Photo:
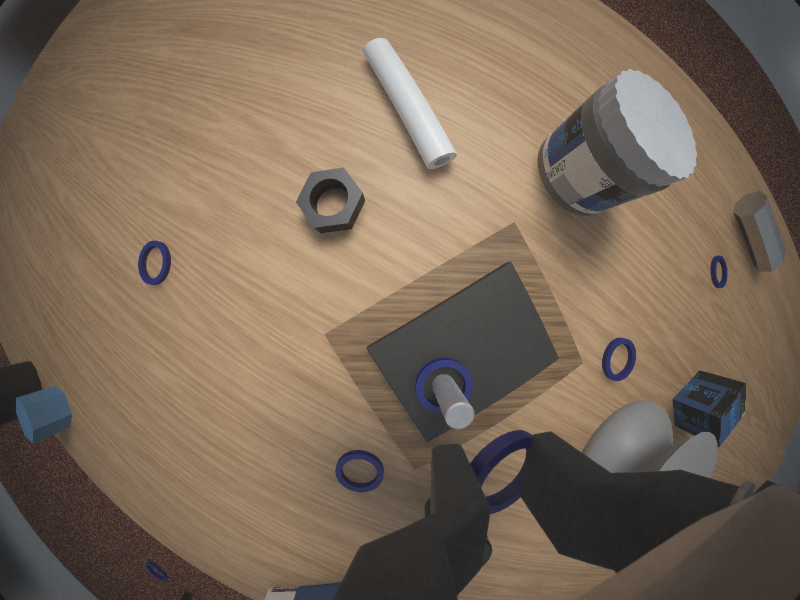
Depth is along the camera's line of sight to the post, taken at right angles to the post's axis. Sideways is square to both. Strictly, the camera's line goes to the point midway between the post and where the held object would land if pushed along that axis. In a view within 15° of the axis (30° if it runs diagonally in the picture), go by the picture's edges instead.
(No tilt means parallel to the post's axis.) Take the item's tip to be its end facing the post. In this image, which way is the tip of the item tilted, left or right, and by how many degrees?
Left, 14 degrees

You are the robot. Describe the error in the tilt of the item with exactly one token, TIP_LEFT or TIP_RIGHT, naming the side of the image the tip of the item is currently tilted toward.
TIP_LEFT

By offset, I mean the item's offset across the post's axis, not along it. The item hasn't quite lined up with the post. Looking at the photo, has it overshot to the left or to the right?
It has overshot to the right.

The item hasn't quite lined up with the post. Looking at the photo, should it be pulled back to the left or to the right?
It should be pulled back to the left.

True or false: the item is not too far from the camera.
False

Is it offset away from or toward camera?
Away

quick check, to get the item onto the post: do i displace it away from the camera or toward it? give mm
toward the camera, 6.8 mm

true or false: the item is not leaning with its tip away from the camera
true

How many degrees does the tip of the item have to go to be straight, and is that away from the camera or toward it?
16°, away from the camera

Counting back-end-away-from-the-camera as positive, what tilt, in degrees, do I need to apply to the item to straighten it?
-16 degrees
